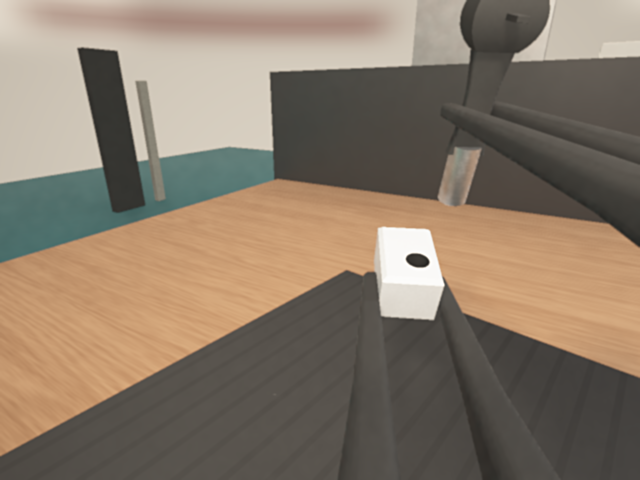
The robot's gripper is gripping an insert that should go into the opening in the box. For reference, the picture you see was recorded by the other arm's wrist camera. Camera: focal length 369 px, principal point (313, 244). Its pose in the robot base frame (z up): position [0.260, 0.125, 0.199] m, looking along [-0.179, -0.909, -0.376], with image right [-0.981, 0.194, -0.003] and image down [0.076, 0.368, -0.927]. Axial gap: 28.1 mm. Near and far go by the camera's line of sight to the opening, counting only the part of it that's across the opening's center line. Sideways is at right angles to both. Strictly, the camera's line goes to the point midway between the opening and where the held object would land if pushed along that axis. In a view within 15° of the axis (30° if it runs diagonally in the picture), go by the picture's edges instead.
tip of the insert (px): (451, 199)
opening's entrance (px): (417, 260)
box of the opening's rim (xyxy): [405, 252, 430, 268]
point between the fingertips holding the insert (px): (462, 106)
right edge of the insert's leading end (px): (464, 202)
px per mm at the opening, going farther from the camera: 1.5
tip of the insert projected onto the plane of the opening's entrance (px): (436, 254)

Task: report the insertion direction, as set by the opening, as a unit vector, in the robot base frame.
[-0.05, -0.27, -0.96]

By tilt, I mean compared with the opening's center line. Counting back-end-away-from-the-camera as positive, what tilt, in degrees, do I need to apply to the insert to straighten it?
-2 degrees

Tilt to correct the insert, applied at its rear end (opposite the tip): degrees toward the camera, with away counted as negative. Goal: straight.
2°

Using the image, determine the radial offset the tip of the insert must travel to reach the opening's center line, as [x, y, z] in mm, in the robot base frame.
[9.6, 1.6, -1.0]

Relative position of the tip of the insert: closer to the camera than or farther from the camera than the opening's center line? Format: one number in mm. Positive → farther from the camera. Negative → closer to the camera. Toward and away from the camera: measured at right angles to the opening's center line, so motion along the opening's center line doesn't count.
6.8

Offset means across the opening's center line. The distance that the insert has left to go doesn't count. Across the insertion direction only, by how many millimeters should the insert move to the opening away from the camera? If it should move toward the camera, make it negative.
-6.8 mm

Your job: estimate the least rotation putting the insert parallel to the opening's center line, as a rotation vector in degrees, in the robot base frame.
[-1, 2, 0]
